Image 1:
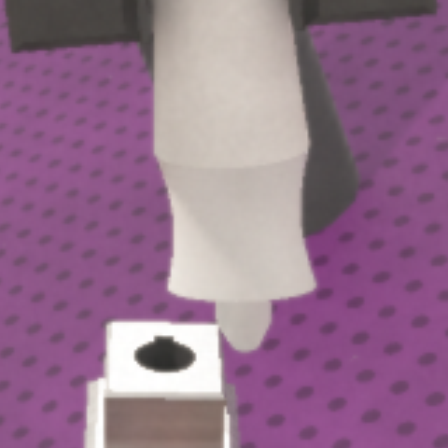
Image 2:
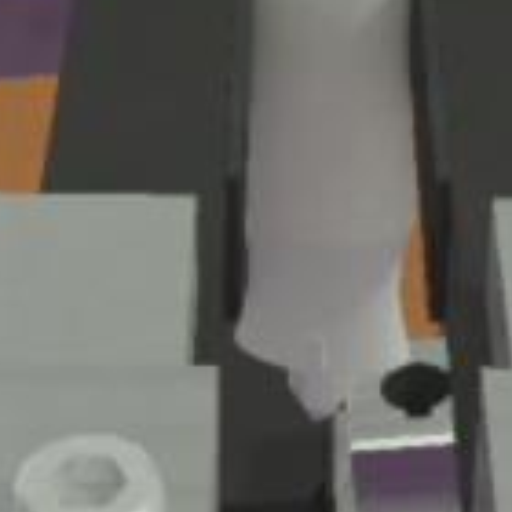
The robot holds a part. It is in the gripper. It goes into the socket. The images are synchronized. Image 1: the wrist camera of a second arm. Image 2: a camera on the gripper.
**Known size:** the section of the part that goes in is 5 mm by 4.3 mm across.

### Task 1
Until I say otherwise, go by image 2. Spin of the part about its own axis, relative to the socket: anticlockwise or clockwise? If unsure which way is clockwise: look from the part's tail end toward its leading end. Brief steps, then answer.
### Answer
Across its leading end, its midline runs from (304, 403) to (336, 407)
Matched to the socket, that would run from (304, 405) to (337, 405)
So it's rolled about 10° clockwise
Final answer: Clockwise
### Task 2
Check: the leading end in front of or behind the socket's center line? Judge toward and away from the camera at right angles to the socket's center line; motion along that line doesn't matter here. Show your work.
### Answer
Image 2: leading end at (320, 405), socket at (416, 386)
Image 1: leading end at (246, 344), socket at (164, 356)
Let g be the gap along the axis, d the offset away from image 2's camera, and s the offset to the right in image 2
s ≈ -6.5 mm
In image 2 it looks -0.6 mm out along the axis: 0.78 g + 0.63 d + 0.02 s = -0.6
In image 1 it looks 1.1 mm out along the axis: 0.85 g - 0.53 d - 0.04 s = 1.1
Solving: g = 0.3 mm, d = -1.1 mm
Final answer: In front
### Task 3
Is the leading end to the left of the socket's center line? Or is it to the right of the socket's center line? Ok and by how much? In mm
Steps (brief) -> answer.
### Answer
Leading end at (320, 405), socket at (416, 386)
Gap along the axis ≈ 0.3 mm
Pushed straight in, it lands at (321, 408)
Its miss has a component of 97.0 px to the left
Scale that way ≈ 14.98 px/mm
Offset = 97.0 / 14.98 = 6.5 mm
Final answer: Left, 6.5 mm
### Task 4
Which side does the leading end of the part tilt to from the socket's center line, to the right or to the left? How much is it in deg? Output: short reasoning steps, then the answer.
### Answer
Leading end at (320, 405)
30 mm back along its center line: (329, 26)
If it were straight, that would be at (273, 10)
The difference has a component of 54.3 px to the right
At about 16.38 px/mm, that's 54.3 / 16.38 = 3.3 mm
Its tail end leans asin(3.3 / 30) = 6° that way, so its leading end points to the left
Final answer: Left, 6°
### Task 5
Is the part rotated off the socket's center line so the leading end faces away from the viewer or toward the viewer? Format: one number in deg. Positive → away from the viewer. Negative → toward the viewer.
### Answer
4
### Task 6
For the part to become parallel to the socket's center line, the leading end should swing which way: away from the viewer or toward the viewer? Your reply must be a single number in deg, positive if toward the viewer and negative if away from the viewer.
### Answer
4
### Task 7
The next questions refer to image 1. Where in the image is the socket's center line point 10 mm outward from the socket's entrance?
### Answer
(168, 244)
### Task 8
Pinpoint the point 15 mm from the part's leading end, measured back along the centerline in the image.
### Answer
(232, 168)
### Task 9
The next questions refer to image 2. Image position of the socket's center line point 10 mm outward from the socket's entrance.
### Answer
(404, 262)
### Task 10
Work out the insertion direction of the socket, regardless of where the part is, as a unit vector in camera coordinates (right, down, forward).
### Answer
[0.10, 0.93, 0.37]
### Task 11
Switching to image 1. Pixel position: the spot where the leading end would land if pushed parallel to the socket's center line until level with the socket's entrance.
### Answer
(245, 348)
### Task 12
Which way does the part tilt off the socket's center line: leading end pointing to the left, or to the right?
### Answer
Right
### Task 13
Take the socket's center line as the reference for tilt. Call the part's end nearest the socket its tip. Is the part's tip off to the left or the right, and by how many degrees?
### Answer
The right, 7°
